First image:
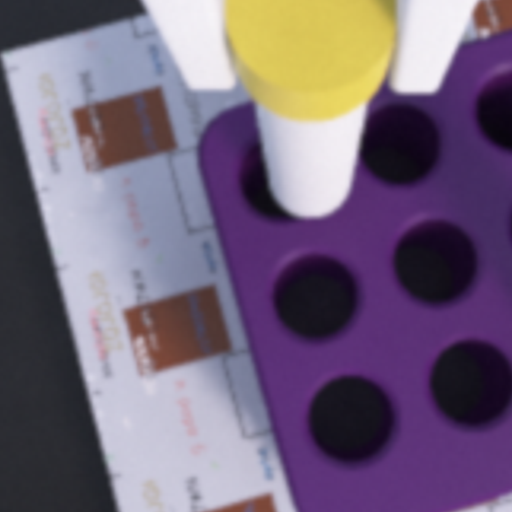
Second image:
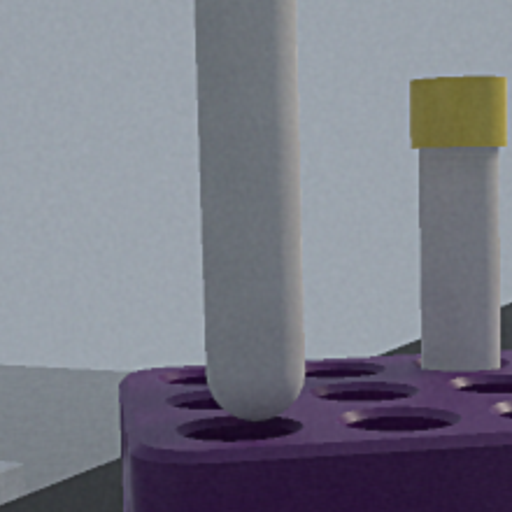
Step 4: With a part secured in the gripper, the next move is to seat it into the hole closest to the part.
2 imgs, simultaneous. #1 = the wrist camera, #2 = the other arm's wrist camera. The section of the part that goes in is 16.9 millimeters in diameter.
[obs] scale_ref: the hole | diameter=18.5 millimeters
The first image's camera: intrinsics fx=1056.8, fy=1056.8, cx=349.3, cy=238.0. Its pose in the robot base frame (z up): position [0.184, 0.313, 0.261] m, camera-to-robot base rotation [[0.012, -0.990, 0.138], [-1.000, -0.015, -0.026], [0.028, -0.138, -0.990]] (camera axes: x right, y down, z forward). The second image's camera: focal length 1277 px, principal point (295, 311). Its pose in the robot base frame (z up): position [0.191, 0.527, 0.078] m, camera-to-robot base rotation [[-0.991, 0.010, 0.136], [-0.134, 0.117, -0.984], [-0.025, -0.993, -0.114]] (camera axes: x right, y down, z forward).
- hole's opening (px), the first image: (280, 175)
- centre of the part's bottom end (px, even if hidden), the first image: (310, 184)
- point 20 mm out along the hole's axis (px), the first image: (276, 155)
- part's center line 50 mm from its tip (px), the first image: (310, 129)
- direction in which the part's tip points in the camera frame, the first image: [-0.04, 0.14, 0.99]
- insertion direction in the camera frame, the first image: [-0.03, 0.14, 0.99]
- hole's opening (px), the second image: (239, 427)
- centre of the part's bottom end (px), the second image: (256, 418)
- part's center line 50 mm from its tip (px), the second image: (248, 123)
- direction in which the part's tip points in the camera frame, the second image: [0.02, 0.99, 0.10]
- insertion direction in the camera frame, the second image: [0.03, 0.99, 0.11]
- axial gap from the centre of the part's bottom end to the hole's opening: 0.2 mm
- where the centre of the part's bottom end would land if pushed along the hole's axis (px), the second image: (256, 419)
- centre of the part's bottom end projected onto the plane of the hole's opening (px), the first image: (310, 184)
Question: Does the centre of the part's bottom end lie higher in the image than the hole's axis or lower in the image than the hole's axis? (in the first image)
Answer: lower
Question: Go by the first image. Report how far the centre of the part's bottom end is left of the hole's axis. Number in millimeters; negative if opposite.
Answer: -6.5
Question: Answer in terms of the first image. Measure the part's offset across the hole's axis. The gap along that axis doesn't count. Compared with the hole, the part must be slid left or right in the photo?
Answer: Left
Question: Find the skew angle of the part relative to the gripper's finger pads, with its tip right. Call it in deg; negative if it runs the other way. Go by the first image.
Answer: -1
